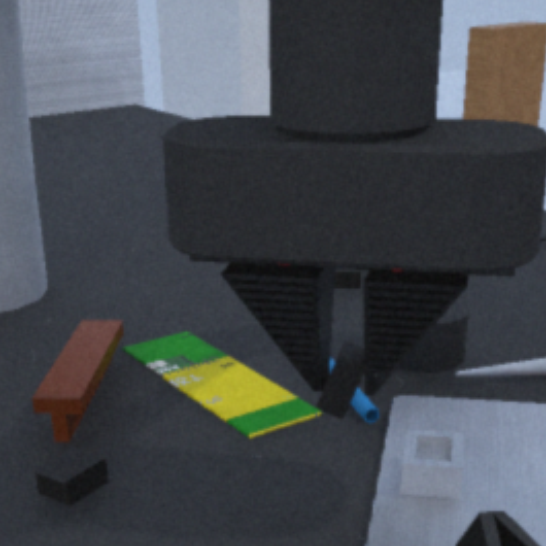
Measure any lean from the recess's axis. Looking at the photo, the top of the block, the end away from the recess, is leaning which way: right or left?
right
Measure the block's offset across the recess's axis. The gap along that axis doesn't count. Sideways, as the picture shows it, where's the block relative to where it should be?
Too far left
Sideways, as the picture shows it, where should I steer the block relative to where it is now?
Further right
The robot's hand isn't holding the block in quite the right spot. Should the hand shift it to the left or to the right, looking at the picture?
It should shift it to the right.
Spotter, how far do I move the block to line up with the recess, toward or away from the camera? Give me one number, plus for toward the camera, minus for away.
+5.4 mm
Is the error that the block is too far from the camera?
Yes
